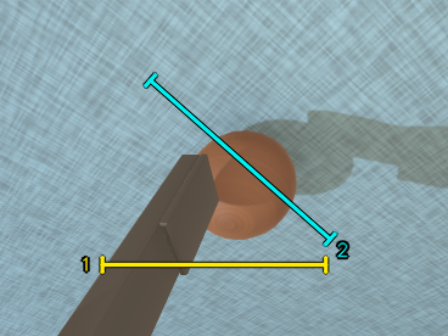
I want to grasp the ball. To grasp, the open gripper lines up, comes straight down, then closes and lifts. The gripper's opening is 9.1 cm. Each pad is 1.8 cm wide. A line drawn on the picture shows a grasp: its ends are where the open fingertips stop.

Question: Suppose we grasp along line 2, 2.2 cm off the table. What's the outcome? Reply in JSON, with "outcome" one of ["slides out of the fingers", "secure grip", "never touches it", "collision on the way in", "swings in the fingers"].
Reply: {"outcome": "secure grip"}
